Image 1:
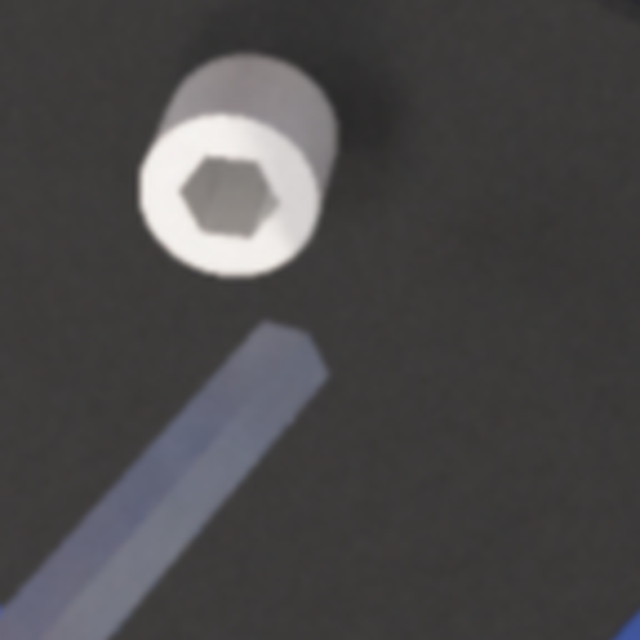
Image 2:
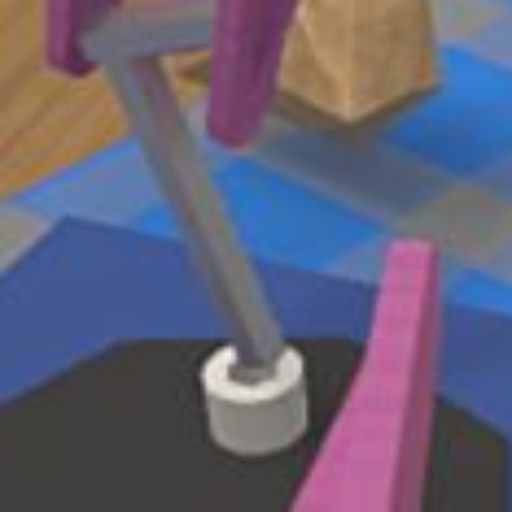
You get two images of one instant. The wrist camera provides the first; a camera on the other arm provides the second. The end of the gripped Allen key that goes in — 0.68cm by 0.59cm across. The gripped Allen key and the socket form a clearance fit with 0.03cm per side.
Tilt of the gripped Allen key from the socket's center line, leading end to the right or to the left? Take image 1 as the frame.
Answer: Right

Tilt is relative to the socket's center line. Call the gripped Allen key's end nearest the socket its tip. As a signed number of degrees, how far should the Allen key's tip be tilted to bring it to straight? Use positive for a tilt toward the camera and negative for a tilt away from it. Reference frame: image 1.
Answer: -4.2°

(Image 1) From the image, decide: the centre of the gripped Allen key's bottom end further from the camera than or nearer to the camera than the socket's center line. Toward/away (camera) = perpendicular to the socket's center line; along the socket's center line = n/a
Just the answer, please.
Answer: Further

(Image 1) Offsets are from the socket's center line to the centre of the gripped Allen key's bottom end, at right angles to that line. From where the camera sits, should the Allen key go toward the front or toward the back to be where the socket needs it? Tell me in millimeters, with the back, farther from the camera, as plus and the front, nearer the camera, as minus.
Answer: -5.4 mm

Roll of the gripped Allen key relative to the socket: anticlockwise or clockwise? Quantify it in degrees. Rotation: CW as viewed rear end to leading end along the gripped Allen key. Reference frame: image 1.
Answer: 3.6° anticlockwise
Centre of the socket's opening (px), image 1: [228, 197]
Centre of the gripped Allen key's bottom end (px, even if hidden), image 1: [287, 359]
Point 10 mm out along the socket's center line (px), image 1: [201, 272]
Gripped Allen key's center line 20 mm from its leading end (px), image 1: [148, 519]
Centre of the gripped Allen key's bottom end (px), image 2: [264, 357]
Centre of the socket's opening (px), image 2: [253, 370]
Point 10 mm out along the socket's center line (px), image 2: [245, 310]
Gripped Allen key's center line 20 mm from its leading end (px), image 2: [205, 224]
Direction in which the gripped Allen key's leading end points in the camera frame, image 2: [0.26, 0.84, 0.48]
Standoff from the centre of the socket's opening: 9.1 mm
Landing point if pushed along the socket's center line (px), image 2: [270, 412]
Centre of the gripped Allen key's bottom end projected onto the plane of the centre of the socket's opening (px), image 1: [307, 289]

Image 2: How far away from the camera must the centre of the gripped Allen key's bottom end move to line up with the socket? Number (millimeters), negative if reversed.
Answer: 9.1

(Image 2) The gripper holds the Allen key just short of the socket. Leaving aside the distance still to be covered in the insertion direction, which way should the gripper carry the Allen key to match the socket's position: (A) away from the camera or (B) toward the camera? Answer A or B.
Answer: A

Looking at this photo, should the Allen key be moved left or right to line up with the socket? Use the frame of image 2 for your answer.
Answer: It should be moved left.
